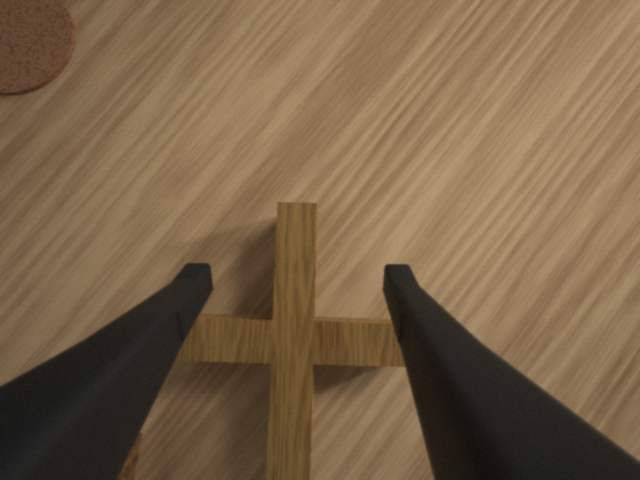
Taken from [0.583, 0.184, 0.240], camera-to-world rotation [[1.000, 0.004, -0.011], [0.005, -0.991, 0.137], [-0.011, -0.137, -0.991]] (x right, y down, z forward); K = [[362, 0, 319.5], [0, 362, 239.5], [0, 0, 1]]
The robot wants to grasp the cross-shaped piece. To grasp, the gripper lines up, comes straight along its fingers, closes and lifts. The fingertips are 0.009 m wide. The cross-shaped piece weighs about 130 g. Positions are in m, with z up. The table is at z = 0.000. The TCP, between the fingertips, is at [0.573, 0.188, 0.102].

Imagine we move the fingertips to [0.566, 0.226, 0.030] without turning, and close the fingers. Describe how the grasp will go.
It's held firmly, and lifts cleanly.

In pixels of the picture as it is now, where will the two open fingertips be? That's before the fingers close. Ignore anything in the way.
[240, 217] and [350, 218]

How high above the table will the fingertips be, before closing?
0.030 m
